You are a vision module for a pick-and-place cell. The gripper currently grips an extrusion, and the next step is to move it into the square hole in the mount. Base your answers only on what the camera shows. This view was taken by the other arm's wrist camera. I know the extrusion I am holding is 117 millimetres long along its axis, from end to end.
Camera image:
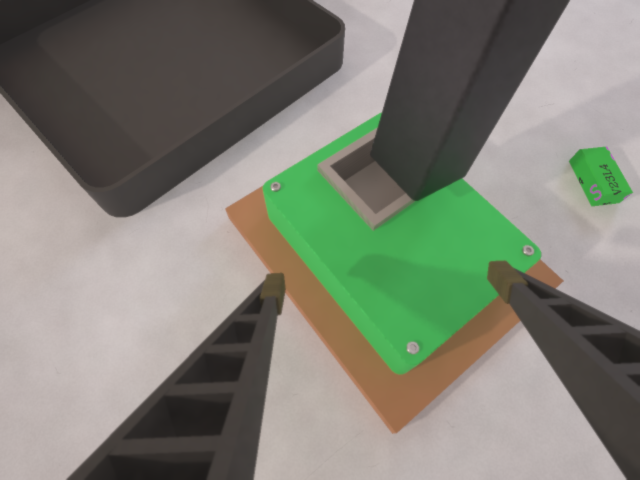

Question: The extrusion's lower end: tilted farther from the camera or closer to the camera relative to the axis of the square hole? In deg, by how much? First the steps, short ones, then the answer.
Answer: Lower end at [417, 164]
50 mm back along its center line: [467, 49]
If it were straight, that would be at [455, 62]
The difference has a component of 17.2 px farther from the camera
At about 2.21 px/mm, that's 17.2 / 2.21 = 7.8 mm
Its tail end leans asin(7.8 / 50) = 9° that way, so its lower end points closer to the camera
=> Closer, 9°
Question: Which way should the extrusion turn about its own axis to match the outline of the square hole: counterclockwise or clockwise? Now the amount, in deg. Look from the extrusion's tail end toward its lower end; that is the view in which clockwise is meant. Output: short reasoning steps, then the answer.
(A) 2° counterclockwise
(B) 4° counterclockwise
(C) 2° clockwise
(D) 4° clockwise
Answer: Across its lower end, its midline runs from [395, 141] to [442, 188]
Matched to the square hole, that would run from [393, 142] to [444, 187]
So it's rolled about 4° clockwise
=> B
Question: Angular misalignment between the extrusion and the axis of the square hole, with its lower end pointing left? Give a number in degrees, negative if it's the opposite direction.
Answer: 3
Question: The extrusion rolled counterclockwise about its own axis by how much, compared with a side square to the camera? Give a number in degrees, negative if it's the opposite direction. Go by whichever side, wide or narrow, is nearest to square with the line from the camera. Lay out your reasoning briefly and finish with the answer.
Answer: Across its lower end, its midline runs from [395, 141] to [442, 188]
Square to the camera, that would run from [384, 151] to [452, 177]
So it's rolled about 32° clockwise
=> -32
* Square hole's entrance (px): [379, 171]
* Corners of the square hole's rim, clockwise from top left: [329, 165], [382, 133], [429, 177], [375, 214]
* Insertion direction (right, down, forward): [-0.01, 0.44, 0.90]
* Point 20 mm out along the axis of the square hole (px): [386, 140]
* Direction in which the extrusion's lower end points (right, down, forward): [-0.11, 0.55, 0.83]
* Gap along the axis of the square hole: 7.1 mm
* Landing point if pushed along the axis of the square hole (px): [414, 174]
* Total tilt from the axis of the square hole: 9°
